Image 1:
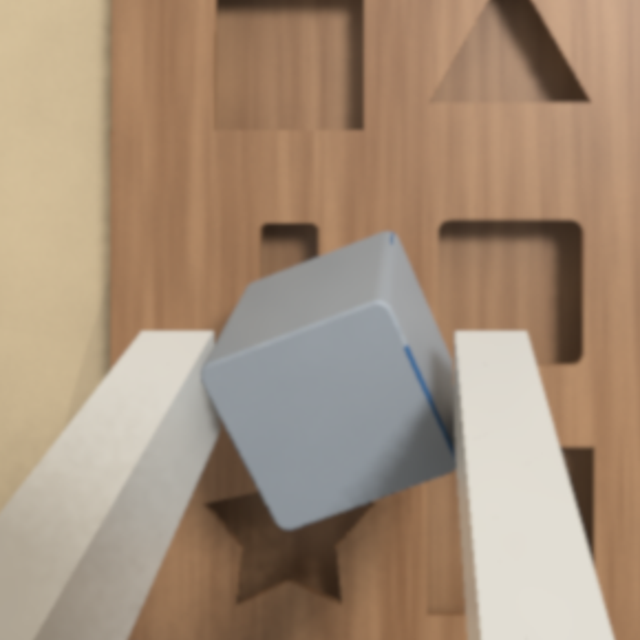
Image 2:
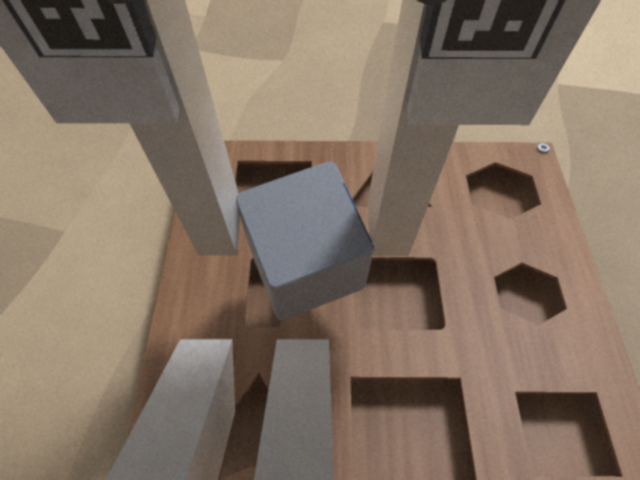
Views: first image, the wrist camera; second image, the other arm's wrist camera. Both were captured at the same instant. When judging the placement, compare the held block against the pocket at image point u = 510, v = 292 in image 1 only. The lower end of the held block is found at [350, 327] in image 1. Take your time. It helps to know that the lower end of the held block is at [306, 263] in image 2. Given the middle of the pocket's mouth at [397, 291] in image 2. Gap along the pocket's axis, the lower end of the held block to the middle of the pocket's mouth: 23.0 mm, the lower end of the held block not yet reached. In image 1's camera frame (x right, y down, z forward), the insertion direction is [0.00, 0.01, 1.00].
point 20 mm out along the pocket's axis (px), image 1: [522, 303]
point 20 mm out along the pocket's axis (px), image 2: [403, 259]
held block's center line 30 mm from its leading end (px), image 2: [303, 227]
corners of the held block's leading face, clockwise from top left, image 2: [248, 240], [330, 210], [365, 287], [279, 320]
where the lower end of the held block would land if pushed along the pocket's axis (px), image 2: [306, 300]
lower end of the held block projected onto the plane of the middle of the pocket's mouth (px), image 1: [359, 311]
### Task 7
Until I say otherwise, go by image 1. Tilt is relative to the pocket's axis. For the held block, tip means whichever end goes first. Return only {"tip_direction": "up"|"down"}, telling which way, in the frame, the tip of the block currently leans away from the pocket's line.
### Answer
{"tip_direction": "up"}
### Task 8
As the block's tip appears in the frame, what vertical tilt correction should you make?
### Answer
Tip tilted down
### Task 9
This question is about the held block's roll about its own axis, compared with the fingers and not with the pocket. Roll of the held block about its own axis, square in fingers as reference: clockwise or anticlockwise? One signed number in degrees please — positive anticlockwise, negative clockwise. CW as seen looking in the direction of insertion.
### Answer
22
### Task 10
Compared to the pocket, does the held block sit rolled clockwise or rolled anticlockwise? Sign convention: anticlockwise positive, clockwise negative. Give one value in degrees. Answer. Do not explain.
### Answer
22
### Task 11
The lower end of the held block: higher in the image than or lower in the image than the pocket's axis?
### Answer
lower
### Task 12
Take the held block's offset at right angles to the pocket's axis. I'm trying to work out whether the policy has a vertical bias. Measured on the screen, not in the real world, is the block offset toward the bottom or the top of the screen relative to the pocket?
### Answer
Bottom
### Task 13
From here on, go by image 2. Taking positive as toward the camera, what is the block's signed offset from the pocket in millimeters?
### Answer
+7.6 mm
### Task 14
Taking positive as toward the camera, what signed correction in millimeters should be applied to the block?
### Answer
-7.6 mm
